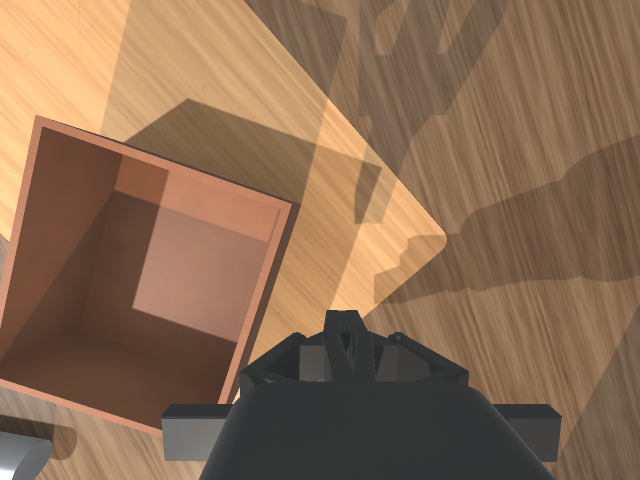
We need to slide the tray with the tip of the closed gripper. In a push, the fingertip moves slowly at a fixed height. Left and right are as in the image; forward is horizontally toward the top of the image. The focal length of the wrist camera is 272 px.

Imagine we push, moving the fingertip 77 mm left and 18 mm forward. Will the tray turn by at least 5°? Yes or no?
No

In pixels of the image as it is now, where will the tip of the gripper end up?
[206, 296]

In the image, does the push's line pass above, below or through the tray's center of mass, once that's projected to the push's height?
Through it

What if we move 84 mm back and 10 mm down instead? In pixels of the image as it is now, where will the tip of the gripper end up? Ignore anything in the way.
[339, 443]
